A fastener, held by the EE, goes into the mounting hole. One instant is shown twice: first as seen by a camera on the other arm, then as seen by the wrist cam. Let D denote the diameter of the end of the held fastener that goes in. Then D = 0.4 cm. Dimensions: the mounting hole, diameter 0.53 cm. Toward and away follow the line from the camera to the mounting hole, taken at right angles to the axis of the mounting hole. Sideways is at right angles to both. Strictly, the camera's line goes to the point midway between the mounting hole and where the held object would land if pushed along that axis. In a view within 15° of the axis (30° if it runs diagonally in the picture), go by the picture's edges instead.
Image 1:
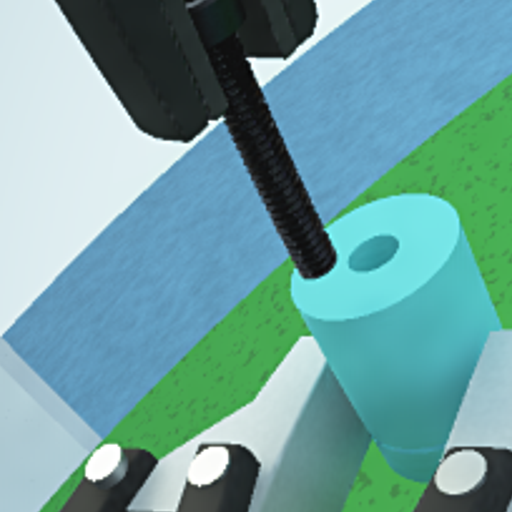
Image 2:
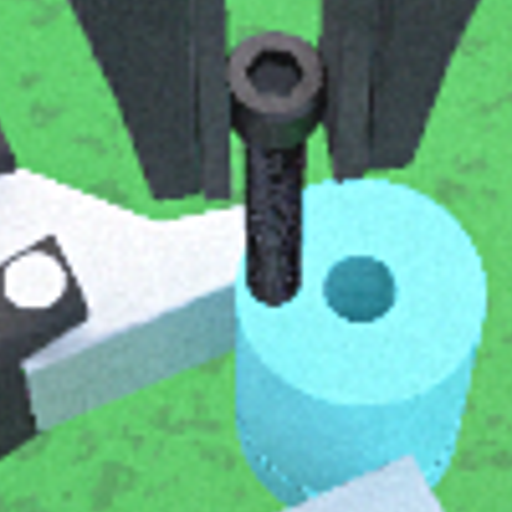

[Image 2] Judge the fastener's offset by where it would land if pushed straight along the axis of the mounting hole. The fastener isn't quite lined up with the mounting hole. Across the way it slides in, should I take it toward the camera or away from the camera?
away

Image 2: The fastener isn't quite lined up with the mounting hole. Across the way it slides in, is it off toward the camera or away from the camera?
toward

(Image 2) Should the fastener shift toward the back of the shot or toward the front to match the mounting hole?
Toward the back

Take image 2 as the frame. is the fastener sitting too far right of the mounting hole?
no
